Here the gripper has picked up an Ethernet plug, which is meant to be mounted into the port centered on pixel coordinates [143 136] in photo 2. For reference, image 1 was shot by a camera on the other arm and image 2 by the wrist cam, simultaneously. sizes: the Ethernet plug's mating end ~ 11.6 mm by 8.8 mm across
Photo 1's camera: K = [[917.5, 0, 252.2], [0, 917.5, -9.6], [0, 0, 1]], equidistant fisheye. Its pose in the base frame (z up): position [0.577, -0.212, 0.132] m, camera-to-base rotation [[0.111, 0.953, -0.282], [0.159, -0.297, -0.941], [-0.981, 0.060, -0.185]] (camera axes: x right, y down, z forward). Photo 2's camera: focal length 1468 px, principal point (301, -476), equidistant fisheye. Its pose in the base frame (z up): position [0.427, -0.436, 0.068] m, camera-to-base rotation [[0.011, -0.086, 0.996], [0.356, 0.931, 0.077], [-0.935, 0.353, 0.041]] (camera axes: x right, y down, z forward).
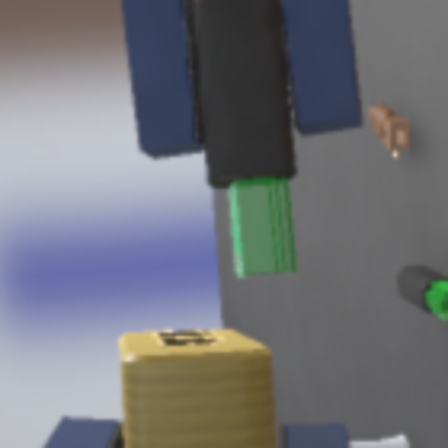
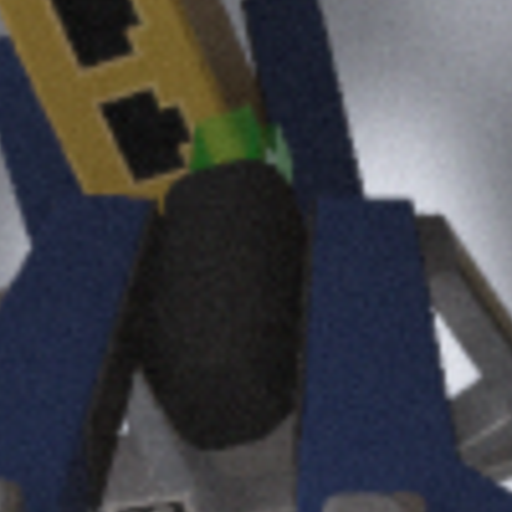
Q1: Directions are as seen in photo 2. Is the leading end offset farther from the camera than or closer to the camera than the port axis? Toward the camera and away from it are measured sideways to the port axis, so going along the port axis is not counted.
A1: Closer

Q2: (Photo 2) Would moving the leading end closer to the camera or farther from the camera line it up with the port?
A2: Farther

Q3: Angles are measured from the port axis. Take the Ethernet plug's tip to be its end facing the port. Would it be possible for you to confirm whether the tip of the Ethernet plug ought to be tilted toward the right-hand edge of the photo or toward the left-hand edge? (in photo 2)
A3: It ought to be tilted toward the left-hand edge.

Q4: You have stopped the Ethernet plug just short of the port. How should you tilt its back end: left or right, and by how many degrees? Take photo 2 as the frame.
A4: Right, 2°

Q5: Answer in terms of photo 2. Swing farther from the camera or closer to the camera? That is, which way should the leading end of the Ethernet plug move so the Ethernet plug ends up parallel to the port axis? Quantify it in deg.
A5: 0°
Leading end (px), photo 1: (260, 274)
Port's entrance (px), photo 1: (185, 341)
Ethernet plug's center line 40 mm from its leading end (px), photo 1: (238, 33)
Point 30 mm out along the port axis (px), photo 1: (177, 156)
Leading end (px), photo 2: (239, 153)
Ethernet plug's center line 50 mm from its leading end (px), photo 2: (220, 407)
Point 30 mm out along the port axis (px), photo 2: (127, 262)
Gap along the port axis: 10.3 mm
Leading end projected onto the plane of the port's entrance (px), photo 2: (239, 115)
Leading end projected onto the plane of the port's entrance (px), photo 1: (264, 338)
